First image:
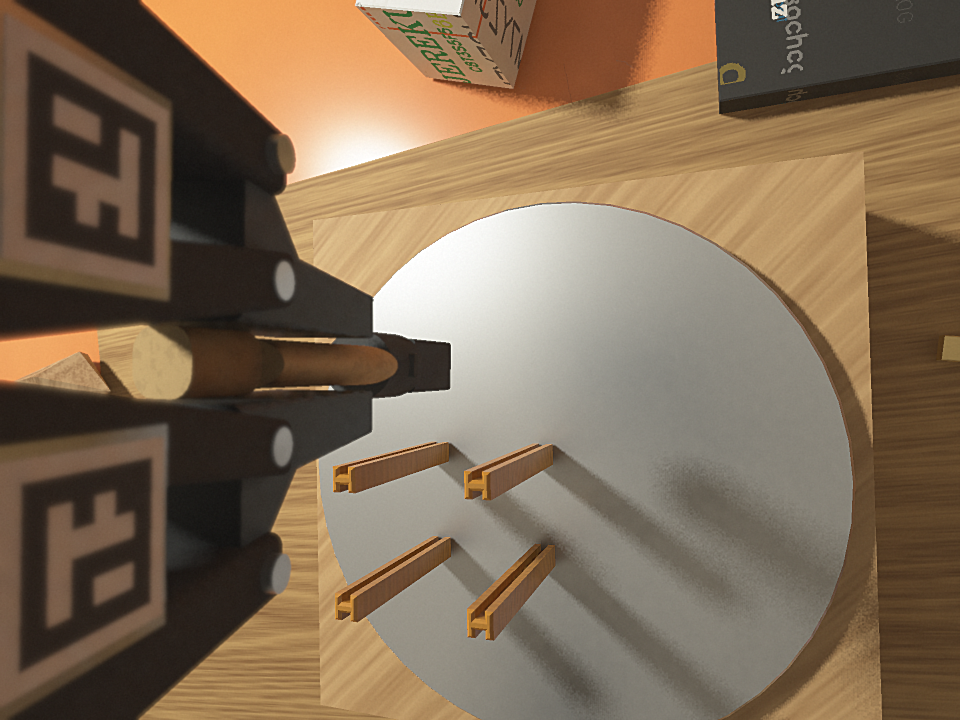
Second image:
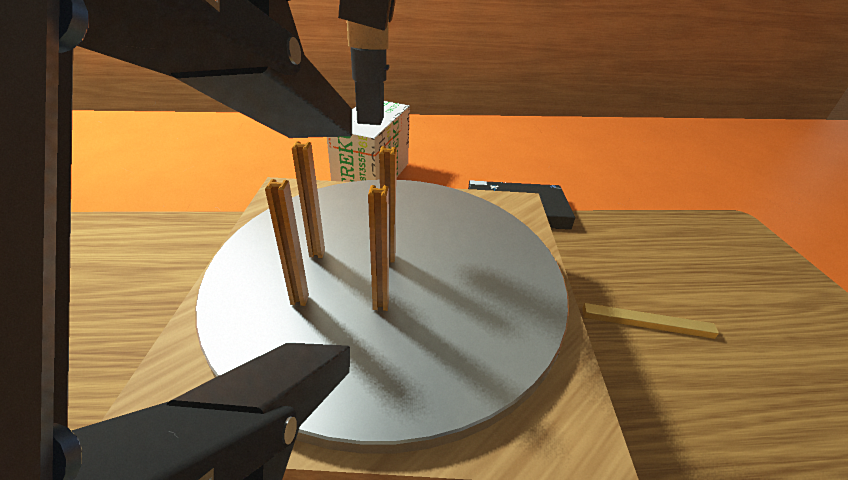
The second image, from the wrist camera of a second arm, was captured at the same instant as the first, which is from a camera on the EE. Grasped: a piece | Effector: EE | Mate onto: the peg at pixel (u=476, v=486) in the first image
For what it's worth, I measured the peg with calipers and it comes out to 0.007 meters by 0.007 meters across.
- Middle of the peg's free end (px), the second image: [387, 149]
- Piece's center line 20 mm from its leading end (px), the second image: [369, 79]
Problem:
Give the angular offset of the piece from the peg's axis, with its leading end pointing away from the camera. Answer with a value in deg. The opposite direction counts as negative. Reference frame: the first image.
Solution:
0
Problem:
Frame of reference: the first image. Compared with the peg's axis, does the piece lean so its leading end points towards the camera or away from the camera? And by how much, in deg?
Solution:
0°
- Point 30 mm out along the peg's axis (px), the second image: [387, 79]
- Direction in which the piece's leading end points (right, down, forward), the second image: [-0.05, 0.79, 0.61]
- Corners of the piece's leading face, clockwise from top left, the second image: [361, 114], [384, 116], [380, 125], [356, 124]
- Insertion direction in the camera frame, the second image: [-0.05, 0.79, 0.61]
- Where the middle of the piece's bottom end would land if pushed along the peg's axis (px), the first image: [430, 366]
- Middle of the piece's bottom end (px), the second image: [370, 120]
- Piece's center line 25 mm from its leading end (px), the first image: [379, 365]
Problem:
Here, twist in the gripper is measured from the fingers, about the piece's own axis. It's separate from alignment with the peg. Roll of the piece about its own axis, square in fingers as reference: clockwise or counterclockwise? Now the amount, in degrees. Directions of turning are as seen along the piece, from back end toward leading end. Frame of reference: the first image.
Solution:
0°
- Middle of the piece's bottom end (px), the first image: [429, 366]
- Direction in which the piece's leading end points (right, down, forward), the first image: [0.35, 0.01, 0.94]
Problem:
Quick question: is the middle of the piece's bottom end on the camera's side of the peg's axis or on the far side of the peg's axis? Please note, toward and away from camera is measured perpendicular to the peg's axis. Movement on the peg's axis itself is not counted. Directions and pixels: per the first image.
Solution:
Far side
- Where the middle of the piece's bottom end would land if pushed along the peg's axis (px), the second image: [370, 121]
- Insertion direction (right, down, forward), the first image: [0.35, 0.01, 0.94]
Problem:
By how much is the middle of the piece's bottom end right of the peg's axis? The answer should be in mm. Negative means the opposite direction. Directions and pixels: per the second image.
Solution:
-7.7
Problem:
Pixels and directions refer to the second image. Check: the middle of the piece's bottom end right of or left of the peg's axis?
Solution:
Left
